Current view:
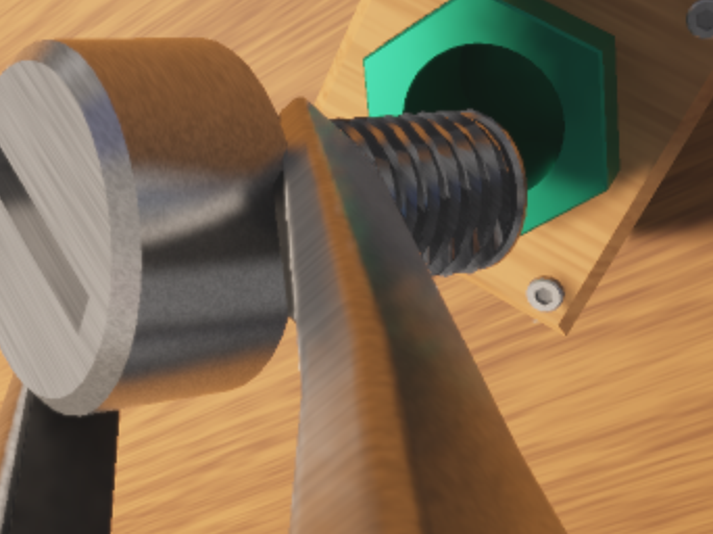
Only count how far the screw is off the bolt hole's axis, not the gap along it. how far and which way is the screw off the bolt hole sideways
4 mm right

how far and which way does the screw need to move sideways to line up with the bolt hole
4 mm left

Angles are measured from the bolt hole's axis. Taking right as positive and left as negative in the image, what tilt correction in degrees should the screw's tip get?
-34°

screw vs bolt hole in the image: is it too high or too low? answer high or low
low

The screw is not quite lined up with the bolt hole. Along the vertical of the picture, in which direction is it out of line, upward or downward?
Downward

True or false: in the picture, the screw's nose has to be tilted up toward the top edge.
True

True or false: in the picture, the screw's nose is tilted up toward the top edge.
False

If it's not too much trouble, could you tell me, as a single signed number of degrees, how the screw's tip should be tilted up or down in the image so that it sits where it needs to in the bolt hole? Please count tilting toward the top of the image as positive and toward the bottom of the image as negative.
+7°
